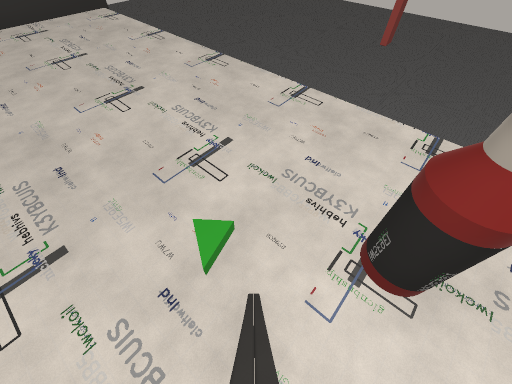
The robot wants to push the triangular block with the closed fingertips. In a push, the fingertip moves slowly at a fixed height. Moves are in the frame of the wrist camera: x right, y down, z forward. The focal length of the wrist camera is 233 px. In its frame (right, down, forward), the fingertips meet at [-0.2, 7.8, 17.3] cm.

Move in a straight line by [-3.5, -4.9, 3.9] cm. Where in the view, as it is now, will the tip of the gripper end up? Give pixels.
[215, 223]

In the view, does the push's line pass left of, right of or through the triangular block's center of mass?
Right of it

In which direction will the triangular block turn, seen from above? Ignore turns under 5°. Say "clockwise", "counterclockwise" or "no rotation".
counterclockwise

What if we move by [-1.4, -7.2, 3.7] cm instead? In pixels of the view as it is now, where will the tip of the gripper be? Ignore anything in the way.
[238, 198]
